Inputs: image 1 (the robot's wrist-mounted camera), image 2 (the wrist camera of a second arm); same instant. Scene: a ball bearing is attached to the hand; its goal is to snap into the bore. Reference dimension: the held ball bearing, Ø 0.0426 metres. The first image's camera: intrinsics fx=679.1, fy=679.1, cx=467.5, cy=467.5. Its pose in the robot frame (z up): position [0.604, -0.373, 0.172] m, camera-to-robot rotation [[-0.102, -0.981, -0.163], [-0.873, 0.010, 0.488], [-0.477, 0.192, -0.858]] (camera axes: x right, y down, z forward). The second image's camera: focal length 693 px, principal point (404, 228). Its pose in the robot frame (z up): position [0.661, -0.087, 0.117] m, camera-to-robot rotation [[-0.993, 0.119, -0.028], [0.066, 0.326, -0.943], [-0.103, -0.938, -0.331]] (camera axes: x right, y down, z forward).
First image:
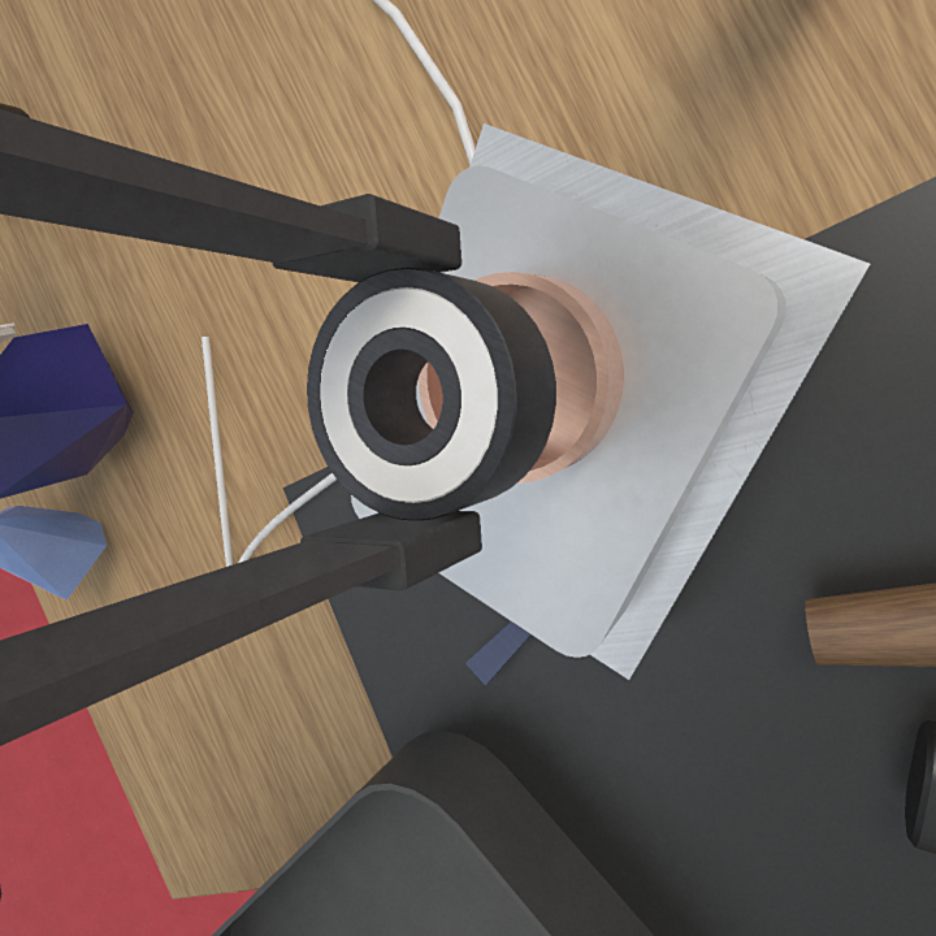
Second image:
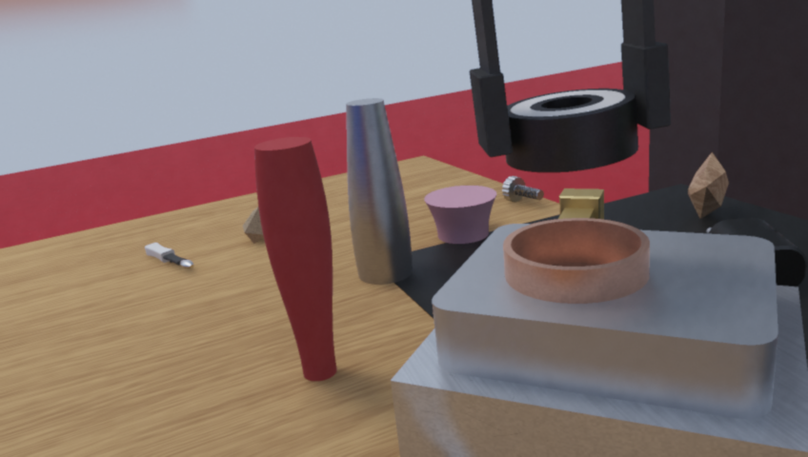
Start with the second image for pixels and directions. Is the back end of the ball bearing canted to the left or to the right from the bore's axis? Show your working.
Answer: Leading end at (570, 153)
10 mm back along its center line: (568, 123)
If it were straight, that would be at (570, 123)
The difference has a component of 1.8 px to the left
At about 3.16 px/mm, that's 1.8 / 3.16 = 0.6 mm
Its back end leans asin(0.6 / 10) = 3° that way, so its leading end points to the right
=> Left
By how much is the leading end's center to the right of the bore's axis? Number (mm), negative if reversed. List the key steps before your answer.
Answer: Leading end at (570, 153), bore at (574, 241)
Gap along the axis ≈ 30.3 mm
Pushed straight in, it lands at (572, 238)
Its miss has a component of 1.8 px to the left
Scale that way ≈ 3.0 px/mm
Offset = 1.8 / 3.0 = 0.6 mm
=> -0.6
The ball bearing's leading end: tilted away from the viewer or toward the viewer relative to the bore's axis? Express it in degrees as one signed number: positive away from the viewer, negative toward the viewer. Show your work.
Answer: If it were straight, the ball bearing would be seen about 76° from end-on
It's seen about 75° from end-on
Its back end leans 76 - 75 = 1° toward the viewer, so its leading end points away from the viewer
=> 1
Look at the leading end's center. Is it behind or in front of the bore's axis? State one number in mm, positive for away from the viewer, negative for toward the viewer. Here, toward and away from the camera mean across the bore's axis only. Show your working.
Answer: The second image: leading end at (570, 153), bore at (574, 241)
The first image: leading end at (451, 393), bore at (506, 380)
Let g be the gap along the axis, d the offset away from the second image's camera, and s the offset to the right in the second image
s ≈ -0.6 mm
In the second image it looks 29.3 mm out along the axis: 0.93 g + 0.36 d = 29.3
In the first image it looks 10.6 mm out along the axis: 0.43 g - 0.84 d + 0.34 s = 10.6
Solving: g = 30.5 mm, d = 2.7 mm
=> 2.7
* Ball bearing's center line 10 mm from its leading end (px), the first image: (423, 396)
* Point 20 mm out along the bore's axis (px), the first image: (464, 388)
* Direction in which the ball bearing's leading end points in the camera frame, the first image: [0.48, -0.13, 0.87]
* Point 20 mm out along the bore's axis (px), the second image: (573, 185)
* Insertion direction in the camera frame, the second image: [0.10, 0.94, 0.33]
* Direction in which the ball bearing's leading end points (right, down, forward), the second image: [0.16, 0.93, 0.33]
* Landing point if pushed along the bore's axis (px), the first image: (517, 380)
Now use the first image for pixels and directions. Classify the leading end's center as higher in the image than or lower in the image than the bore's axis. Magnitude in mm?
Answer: 0.5 mm lower
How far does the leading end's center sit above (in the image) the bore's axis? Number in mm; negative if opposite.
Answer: -0.5
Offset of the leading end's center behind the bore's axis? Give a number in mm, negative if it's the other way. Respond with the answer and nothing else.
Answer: -2.9
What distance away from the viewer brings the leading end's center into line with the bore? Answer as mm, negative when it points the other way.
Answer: 2.9
